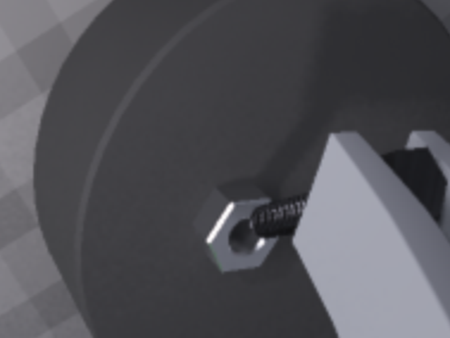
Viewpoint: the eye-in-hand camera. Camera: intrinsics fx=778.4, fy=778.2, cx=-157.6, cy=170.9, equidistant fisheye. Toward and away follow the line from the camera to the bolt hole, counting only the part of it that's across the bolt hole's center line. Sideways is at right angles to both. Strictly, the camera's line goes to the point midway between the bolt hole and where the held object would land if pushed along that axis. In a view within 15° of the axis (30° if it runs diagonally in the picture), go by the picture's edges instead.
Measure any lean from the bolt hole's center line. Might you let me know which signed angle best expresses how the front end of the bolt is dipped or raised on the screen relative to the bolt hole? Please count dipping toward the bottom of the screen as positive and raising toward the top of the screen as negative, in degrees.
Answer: +23°
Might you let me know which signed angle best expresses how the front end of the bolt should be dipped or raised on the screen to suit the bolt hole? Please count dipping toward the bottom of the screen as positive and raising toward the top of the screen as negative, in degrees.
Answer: -23°
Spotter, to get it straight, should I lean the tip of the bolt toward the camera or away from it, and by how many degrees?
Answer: Toward the camera, 22°
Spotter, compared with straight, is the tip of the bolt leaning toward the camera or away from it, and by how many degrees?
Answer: Away from the camera, 22°
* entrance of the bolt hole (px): (247, 236)
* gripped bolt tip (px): (263, 222)
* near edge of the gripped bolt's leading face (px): (251, 213)
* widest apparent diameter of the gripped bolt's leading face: 33 px
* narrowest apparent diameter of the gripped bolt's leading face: 28 px
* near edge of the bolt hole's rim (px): (236, 226)
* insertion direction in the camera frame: [-0.01, -0.38, 0.93]
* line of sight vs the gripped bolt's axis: 30°
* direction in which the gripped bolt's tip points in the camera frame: [0.03, 0.16, 0.99]
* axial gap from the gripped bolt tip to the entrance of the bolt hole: 0.004 m
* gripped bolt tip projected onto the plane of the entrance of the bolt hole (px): (253, 212)
